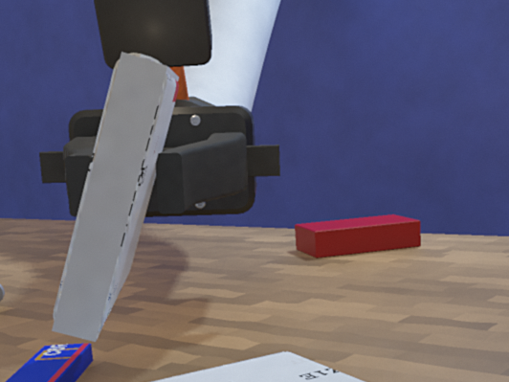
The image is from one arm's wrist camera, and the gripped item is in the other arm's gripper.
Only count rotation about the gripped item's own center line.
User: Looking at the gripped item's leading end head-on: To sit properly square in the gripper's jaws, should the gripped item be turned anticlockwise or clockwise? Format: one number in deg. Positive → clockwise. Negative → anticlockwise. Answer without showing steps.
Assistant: -19
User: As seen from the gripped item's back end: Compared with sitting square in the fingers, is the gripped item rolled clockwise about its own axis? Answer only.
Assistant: no
